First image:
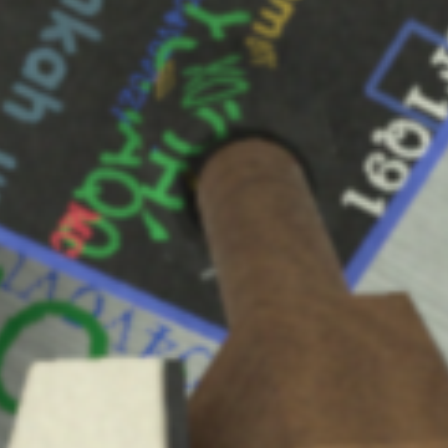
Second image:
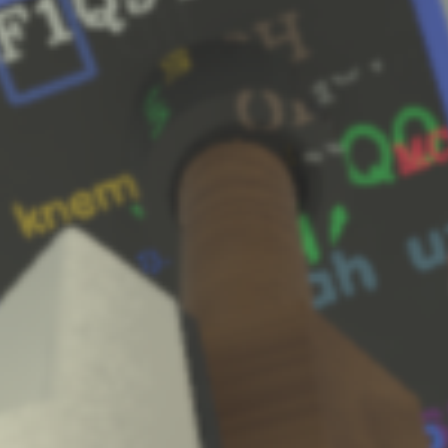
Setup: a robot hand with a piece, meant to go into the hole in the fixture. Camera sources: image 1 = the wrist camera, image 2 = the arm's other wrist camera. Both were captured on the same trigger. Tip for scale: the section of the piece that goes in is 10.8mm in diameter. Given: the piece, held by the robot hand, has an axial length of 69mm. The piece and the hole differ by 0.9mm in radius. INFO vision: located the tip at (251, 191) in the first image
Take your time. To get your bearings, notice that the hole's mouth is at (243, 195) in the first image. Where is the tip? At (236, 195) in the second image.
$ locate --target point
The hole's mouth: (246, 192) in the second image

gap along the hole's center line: 0.6 mm
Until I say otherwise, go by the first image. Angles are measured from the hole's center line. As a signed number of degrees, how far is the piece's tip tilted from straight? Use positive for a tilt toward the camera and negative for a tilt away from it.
-3°
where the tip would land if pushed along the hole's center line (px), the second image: (235, 192)
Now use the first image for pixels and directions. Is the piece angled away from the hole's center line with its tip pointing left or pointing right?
left
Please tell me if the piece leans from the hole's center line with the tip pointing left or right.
left
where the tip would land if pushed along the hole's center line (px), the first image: (251, 189)
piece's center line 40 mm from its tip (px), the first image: (311, 374)
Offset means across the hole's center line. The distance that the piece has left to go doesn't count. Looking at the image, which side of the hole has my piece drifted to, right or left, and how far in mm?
Right, 0.9 mm
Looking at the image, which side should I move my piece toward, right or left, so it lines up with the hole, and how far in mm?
Left, 0.9 mm
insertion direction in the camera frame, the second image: [-0.10, -0.48, 0.87]
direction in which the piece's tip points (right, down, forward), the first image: [-0.13, -0.46, 0.88]
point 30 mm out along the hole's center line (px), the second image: (293, 328)
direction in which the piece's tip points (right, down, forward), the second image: [-0.01, -0.49, 0.87]
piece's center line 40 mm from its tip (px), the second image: (257, 397)
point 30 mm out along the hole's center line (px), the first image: (265, 344)
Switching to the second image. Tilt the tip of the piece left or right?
Left
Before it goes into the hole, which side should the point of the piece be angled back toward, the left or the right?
It should be angled back toward the left.
